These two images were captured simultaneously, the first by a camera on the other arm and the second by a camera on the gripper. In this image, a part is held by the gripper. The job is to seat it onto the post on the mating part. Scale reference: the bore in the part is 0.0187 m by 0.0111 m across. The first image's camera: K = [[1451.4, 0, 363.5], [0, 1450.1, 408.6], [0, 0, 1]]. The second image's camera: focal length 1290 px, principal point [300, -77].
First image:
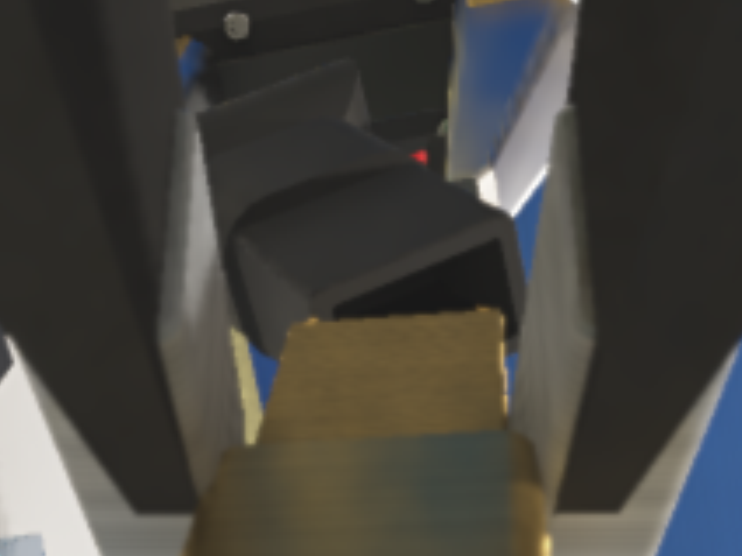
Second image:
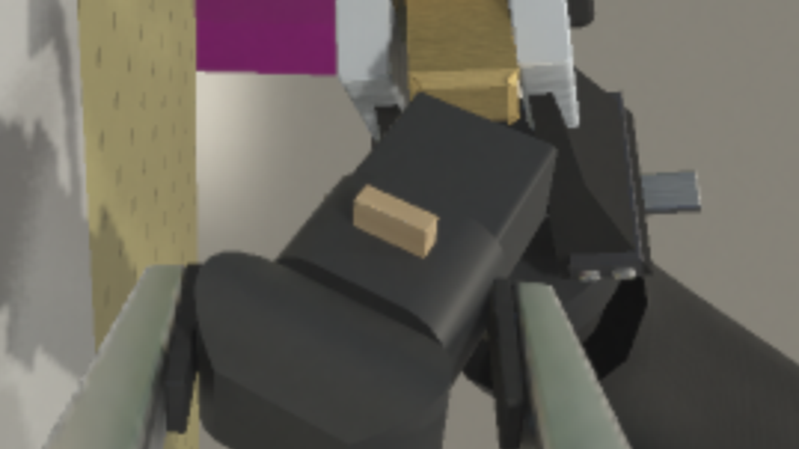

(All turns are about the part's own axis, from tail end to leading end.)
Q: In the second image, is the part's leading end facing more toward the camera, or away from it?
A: away

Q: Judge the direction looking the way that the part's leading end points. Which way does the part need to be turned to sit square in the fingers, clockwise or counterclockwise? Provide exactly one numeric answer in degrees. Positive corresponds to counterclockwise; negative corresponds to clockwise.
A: 1

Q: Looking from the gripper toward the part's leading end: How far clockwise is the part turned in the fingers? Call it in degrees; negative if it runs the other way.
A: 1

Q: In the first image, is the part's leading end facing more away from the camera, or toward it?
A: toward
